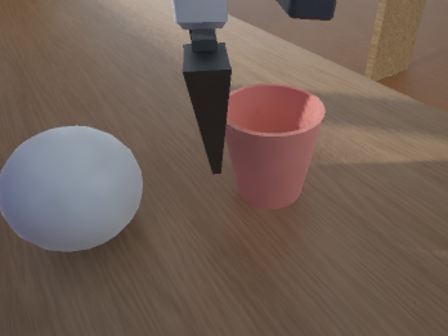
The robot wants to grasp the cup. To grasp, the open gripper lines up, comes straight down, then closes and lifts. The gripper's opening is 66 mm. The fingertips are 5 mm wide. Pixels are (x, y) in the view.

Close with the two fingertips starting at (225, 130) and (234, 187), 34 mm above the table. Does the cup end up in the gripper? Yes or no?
No
